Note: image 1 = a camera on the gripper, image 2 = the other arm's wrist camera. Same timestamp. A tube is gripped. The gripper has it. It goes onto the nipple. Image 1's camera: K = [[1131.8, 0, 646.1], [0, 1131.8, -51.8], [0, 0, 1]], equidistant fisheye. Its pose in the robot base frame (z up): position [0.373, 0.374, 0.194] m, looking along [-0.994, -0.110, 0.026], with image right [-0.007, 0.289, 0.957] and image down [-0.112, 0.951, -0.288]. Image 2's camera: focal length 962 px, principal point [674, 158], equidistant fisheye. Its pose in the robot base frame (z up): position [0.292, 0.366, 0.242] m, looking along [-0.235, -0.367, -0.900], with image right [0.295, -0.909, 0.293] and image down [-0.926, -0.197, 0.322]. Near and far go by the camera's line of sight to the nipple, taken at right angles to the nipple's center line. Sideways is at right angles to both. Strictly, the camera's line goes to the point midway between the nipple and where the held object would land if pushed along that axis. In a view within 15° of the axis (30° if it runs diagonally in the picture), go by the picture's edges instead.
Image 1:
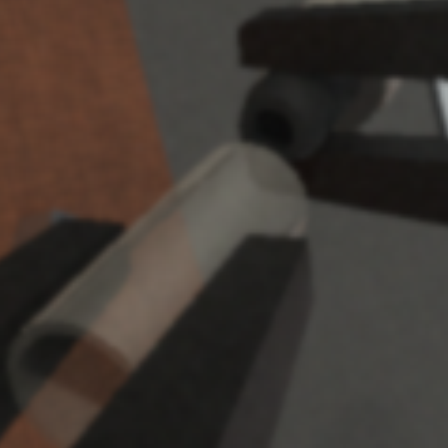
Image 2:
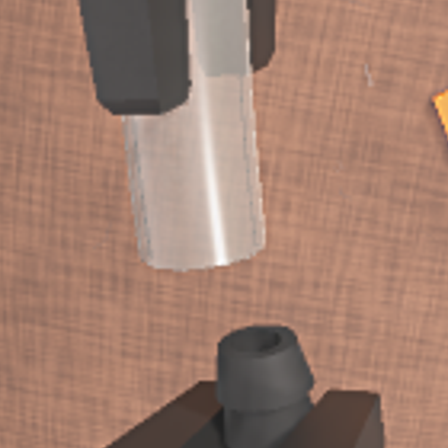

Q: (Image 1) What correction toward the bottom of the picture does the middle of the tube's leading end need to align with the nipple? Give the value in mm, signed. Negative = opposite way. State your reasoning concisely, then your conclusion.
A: Leading end at [251, 199], nipple at [271, 131]
Gap along the axis ≈ 10.8 mm
Pushed straight on, it lands at [278, 166]
Its miss has a component of 34.6 px toward the bottom of the picture
Scale that way ≈ 7.46 px/mm
Offset = 34.6 / 7.46 = 4.6 mm
Answer: -4.6

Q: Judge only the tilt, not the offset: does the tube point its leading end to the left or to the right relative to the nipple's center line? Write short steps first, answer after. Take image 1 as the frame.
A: Leading end at [251, 199]
30 mm back along its center line: [145, 318]
If it were straight, that would be at [153, 320]
The difference has a component of 7.5 px to the left
At about 9.4 px/mm, that's 7.5 / 9.4 = 0.8 mm
Its rear end leans asin(0.8 / 30) = 2° that way, so its leading end points to the right
Answer: right

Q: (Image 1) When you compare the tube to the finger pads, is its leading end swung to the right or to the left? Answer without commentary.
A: right
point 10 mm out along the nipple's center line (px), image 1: [246, 160]
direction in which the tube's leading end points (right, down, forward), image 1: [0.02, -0.18, 0.98]
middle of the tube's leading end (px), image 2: [203, 249]
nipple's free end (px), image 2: [256, 341]
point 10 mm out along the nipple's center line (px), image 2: [243, 256]
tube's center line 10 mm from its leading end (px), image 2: [192, 159]
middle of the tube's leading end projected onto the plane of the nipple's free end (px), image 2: [218, 340]

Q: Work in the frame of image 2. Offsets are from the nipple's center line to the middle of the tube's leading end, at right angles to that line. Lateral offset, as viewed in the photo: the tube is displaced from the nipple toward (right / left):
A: Left

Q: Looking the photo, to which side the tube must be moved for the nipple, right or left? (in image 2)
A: Right
